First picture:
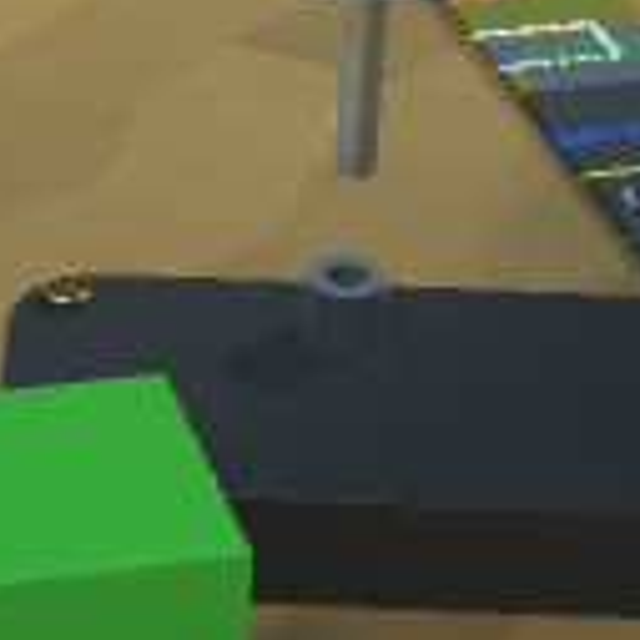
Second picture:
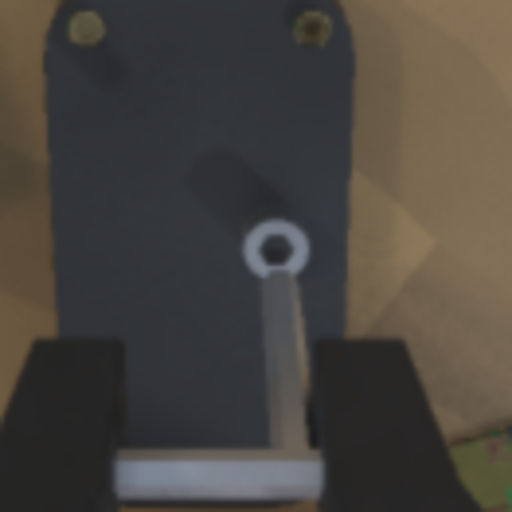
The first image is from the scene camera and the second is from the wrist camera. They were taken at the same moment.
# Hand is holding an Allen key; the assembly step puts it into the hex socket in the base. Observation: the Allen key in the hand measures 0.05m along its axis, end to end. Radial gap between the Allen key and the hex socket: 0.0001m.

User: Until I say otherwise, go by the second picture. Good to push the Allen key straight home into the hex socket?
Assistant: Yes. It's lined up and straight, so guide it straight in.

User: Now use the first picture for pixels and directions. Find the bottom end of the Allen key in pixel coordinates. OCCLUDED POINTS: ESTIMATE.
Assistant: (353, 170)

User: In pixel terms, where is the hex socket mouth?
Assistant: (346, 275)

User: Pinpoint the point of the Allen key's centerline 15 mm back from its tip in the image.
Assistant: (363, 24)

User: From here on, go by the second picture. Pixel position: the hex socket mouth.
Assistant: (276, 250)

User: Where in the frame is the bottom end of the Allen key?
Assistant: (279, 283)

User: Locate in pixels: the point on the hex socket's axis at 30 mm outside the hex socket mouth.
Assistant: (285, 347)

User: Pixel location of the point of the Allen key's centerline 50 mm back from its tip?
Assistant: (297, 483)

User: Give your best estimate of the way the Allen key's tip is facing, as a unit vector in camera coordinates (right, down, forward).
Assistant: [0.00, -0.44, 0.90]

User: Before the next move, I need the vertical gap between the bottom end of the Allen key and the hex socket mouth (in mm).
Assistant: 11 mm

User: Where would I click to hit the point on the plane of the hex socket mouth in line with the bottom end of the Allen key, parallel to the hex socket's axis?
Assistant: (276, 250)

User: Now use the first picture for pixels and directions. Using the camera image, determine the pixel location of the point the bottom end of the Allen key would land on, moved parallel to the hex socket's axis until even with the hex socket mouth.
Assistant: (346, 275)

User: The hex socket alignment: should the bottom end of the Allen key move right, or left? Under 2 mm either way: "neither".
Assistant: neither
